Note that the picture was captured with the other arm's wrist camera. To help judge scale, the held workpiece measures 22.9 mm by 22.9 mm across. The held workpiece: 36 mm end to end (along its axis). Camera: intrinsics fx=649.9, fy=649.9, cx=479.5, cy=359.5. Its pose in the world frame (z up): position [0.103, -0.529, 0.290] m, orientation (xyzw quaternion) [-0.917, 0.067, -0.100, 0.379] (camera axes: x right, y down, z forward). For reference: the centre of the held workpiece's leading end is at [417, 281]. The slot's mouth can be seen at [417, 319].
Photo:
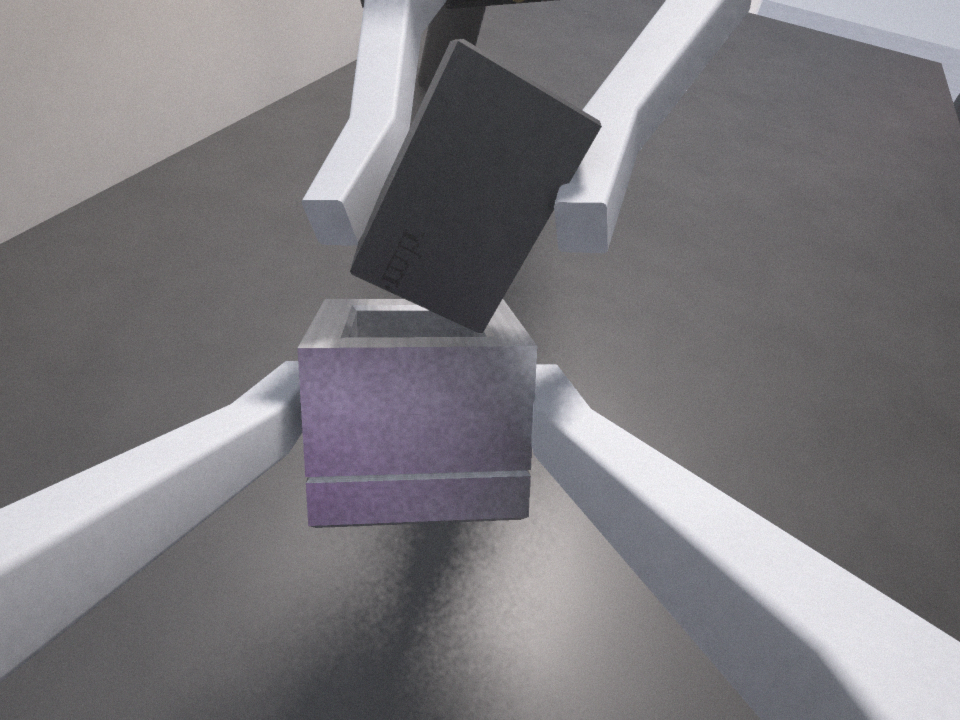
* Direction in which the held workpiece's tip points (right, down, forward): [-0.47, 0.81, 0.35]
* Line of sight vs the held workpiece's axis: 72.9 degrees
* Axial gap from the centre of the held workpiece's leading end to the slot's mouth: 9 mm
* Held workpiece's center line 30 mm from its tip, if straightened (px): [416, 93]
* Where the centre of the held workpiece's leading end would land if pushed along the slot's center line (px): [417, 333]
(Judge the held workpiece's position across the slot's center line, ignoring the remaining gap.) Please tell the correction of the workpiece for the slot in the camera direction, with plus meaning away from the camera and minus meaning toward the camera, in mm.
+10 mm
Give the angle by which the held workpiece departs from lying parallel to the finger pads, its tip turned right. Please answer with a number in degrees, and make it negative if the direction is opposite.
-29.2
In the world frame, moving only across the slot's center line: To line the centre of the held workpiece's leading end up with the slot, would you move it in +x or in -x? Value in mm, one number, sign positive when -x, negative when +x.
-2
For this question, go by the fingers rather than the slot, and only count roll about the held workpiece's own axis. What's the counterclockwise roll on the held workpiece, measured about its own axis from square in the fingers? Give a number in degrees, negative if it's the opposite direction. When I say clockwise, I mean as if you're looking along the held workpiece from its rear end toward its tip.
+24.9
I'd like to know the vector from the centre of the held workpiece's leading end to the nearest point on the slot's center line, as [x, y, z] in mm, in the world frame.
[1.5, 9.2, -4.9]
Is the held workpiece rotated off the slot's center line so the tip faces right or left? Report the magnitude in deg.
Left, 26.2 degrees
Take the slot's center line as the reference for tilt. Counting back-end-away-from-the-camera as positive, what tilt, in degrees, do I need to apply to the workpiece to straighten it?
9.1 degrees
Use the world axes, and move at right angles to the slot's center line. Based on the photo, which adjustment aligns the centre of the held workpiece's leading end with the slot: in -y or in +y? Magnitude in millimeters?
+y, 9 mm
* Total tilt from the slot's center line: 27.6 degrees
